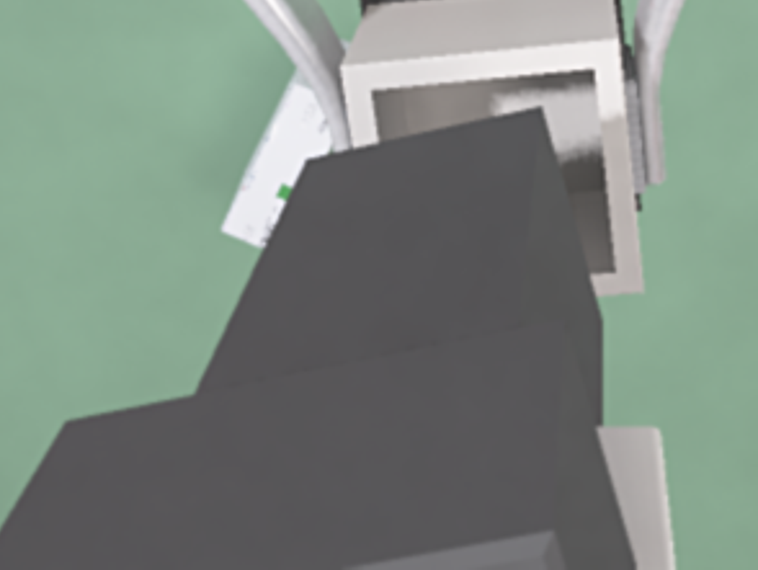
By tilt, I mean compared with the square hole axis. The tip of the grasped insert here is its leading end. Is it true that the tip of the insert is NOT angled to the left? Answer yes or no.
yes
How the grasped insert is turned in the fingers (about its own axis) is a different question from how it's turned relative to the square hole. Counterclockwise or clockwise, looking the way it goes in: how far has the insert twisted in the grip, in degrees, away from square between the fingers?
counterclockwise, 15 degrees
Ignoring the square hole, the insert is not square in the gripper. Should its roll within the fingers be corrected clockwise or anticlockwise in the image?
Clockwise
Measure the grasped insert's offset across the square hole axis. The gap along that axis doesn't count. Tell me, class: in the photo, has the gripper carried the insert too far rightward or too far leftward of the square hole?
It has carried it too far leftward.
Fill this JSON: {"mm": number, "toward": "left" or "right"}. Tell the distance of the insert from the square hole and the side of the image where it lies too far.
{"mm": 4.5, "toward": "left"}
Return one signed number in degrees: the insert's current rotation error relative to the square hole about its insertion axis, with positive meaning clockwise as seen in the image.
-9
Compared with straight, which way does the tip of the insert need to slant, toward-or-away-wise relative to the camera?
Away from the camera
